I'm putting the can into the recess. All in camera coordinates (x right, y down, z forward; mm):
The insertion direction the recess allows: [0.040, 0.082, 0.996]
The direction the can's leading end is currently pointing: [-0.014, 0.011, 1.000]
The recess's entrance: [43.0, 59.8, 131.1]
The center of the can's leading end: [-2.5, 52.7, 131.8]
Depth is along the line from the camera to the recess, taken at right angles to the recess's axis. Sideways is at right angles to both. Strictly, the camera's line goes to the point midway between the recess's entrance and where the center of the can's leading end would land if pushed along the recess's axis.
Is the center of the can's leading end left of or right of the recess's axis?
left
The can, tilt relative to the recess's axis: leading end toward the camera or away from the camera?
toward
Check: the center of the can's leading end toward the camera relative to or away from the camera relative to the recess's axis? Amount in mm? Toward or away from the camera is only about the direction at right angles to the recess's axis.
toward, 21.0 mm
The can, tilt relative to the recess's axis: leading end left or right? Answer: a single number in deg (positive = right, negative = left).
-2
